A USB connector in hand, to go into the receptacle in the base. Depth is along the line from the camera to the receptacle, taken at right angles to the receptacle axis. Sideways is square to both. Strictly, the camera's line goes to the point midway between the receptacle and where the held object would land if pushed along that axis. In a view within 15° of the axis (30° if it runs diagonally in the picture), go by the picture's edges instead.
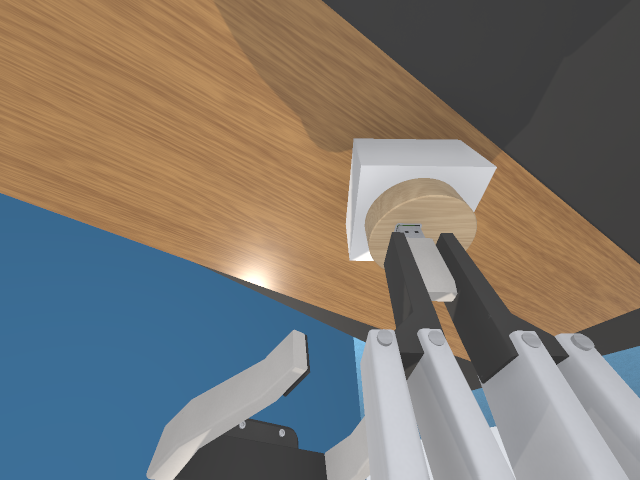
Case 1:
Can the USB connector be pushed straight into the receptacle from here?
Yes. It's lined up and straight, so slide it straight in.

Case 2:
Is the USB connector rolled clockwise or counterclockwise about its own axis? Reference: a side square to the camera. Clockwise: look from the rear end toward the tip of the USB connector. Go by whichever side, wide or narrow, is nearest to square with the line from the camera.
Clockwise

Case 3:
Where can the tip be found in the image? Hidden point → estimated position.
(407, 228)

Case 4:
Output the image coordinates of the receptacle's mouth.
(407, 228)

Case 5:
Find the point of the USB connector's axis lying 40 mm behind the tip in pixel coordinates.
(432, 285)

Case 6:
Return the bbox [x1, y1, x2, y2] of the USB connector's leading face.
[396, 225, 419, 232]

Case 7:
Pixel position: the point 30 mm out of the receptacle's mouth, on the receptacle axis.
(424, 267)

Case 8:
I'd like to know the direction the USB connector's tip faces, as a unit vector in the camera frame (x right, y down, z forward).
[0.02, -0.64, 0.76]

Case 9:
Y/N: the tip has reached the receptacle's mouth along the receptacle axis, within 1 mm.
Yes

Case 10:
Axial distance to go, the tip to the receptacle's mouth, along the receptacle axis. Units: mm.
0 mm

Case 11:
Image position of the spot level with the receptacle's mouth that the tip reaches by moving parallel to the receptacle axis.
(407, 228)

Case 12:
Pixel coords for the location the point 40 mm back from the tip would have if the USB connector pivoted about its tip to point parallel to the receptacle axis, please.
(432, 285)

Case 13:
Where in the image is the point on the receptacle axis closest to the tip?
(407, 228)
